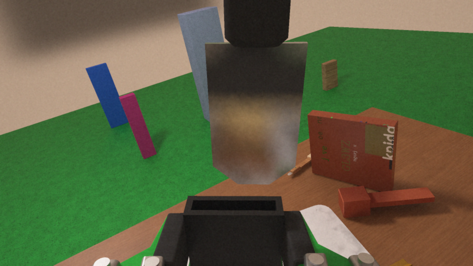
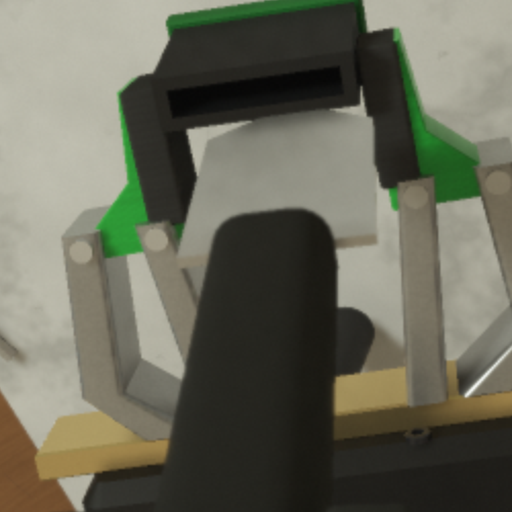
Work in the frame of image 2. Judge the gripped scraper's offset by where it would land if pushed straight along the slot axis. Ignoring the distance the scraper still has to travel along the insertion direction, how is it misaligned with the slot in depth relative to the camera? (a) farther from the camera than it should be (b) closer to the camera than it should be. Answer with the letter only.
b
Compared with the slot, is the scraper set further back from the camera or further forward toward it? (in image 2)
Further forward
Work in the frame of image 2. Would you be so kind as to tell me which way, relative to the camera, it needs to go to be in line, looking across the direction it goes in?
Away from the camera
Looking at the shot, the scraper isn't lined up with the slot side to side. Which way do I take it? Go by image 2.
Left
